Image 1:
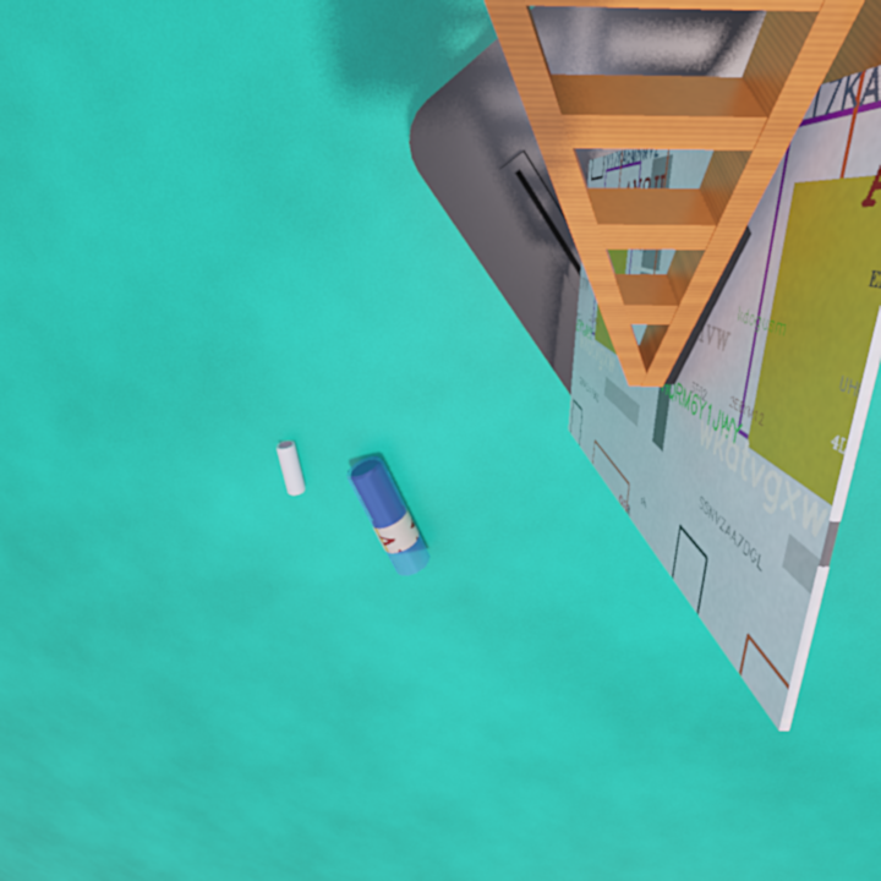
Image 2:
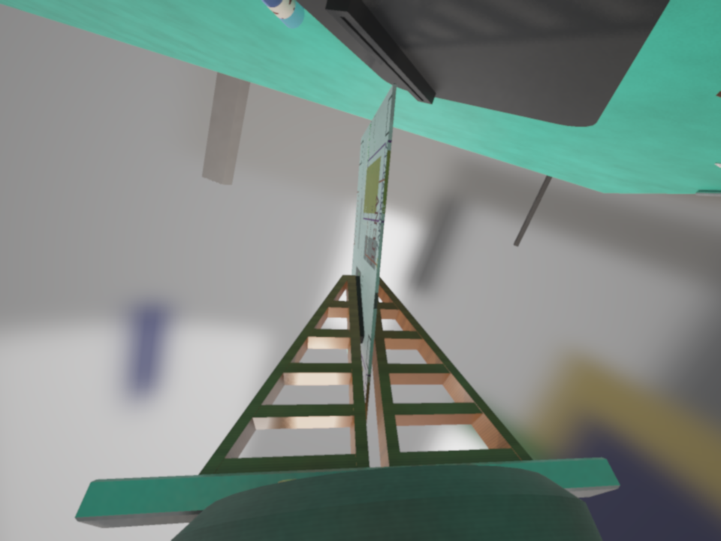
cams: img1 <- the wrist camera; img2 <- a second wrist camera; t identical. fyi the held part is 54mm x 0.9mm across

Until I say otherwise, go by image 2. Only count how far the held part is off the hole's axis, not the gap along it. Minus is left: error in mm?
-1.2 mm

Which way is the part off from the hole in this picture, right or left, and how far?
Left, 1.2 mm

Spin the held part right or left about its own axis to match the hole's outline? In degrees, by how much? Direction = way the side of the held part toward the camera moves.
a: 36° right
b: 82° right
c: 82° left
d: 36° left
d

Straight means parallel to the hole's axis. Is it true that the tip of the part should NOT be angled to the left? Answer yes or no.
yes

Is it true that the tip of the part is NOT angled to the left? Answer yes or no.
no

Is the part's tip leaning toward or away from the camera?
It's leaning away from the camera.

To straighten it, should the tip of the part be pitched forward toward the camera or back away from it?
The tip should be pitched forward toward the camera.

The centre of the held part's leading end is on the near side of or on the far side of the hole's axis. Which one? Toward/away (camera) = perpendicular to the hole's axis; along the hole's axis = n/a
Far side

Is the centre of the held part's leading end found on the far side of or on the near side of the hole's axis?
Far side
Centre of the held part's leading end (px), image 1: [580, 304]
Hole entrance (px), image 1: [584, 278]
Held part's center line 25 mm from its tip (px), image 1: [616, 324]
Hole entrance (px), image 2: [393, 69]
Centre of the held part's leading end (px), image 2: [374, 118]
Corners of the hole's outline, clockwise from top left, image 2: [342, 19], [347, 19], [423, 100], [420, 99]
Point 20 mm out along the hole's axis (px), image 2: [371, 141]
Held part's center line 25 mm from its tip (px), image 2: [367, 201]
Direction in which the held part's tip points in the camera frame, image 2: [0.08, -0.98, -0.17]
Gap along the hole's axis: 13.4 mm
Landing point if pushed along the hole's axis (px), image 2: [388, 69]
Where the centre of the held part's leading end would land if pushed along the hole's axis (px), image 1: [579, 286]

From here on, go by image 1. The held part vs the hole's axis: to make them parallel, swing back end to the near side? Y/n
No

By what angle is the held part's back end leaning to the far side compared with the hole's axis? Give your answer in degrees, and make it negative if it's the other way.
-8
